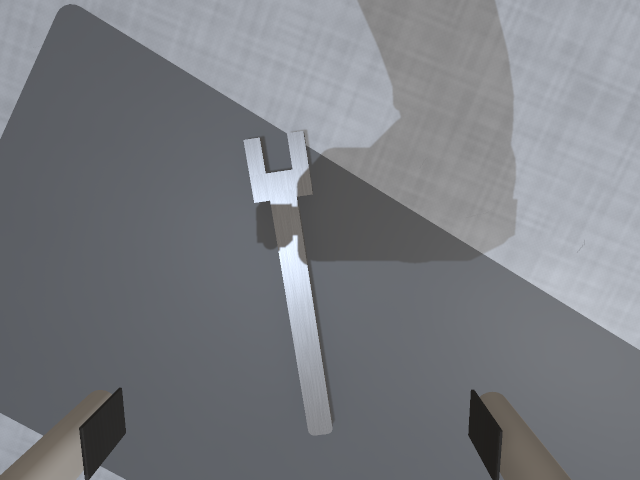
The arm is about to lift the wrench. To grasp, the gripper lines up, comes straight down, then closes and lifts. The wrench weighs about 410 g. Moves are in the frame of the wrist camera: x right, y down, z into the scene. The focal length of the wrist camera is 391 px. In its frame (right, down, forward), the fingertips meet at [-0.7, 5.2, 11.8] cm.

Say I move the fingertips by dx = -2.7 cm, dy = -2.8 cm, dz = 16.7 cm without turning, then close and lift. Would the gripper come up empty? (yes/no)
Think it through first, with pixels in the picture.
Open fingertips: [201, 273] and [344, 273]
Their height above the table: 0.5 cm
Way in: clear.
The fingers overlap it by 0.6 cm from their tips.
Width at the pads: 1.9 cm
Once gripped, the pads press on it head-on.
Weight: about 410 g
Center of mass: [297, 278], 0.4 cm horizontally from the middle of where it's gripped
The pads can hold that.
Answer: no
